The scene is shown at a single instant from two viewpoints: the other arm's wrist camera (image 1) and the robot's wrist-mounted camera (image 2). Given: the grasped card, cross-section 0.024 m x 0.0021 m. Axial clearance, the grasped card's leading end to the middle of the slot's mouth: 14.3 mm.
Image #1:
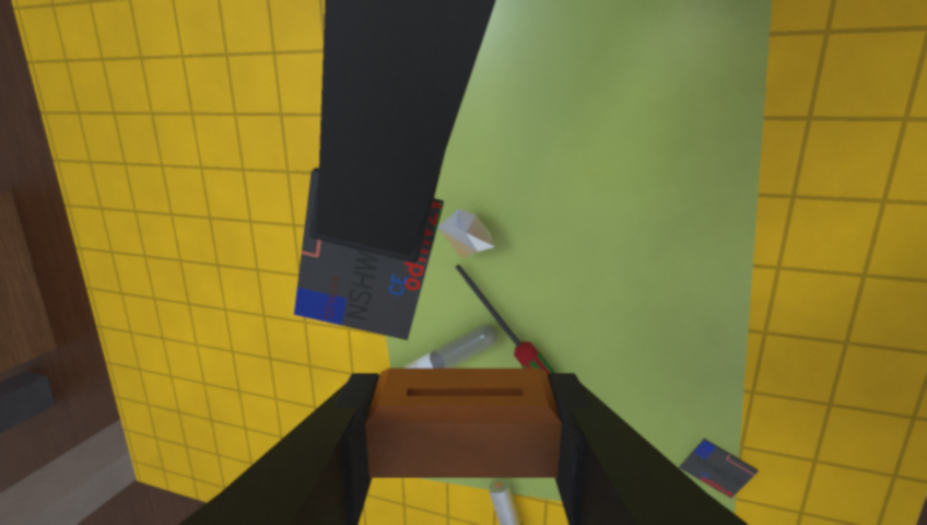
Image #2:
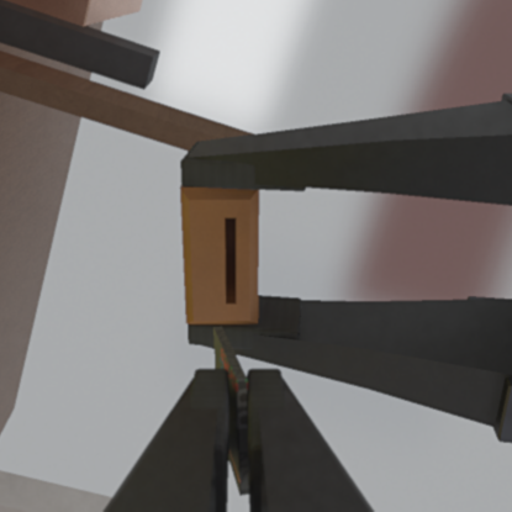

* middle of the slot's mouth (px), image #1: (464, 392)
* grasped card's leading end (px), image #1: (352, 325)
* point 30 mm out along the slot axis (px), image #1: (464, 258)
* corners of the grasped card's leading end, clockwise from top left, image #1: (296, 309), (408, 335), (407, 341), (293, 315)
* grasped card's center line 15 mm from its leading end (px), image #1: (364, 265)
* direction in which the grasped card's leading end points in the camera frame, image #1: [-0.26, 0.85, 0.47]
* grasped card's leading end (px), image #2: (219, 373)
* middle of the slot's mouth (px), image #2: (230, 262)
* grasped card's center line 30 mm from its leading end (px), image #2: (241, 432)
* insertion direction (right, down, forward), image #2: [0.01, -0.37, 0.93]
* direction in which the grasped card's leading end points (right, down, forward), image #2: [-0.17, -0.12, 0.98]
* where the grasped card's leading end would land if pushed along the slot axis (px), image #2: (220, 340)
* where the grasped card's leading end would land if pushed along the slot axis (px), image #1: (356, 384)
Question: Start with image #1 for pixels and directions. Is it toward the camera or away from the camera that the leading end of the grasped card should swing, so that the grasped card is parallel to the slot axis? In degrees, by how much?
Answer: toward, 12.4 degrees
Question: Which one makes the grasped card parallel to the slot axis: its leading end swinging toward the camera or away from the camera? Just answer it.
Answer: toward
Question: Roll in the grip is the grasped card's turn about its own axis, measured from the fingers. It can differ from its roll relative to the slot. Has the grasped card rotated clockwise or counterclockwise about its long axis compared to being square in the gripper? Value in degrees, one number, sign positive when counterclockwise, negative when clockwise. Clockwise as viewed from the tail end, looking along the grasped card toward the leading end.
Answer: 1.4
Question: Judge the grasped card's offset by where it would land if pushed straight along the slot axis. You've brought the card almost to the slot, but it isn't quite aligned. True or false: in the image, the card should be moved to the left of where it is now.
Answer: False
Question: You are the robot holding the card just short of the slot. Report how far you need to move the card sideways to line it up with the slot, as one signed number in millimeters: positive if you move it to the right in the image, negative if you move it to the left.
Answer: +23.1 mm
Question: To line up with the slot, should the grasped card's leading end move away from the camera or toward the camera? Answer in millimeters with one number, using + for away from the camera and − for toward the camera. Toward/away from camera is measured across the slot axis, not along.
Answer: -5.8
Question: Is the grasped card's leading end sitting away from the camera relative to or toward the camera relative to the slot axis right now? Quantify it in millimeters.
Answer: away, 5.8 mm
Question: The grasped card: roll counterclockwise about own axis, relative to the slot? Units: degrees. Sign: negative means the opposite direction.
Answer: 0.0
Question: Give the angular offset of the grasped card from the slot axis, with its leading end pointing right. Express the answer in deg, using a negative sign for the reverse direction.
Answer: -13.5
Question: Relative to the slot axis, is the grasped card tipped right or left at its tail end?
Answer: right
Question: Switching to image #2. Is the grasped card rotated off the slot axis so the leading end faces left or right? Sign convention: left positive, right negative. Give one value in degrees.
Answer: 9.7
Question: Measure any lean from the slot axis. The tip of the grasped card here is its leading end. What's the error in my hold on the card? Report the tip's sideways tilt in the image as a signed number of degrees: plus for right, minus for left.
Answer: -9.7°
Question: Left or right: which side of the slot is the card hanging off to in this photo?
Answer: left
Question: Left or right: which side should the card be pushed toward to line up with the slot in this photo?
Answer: right
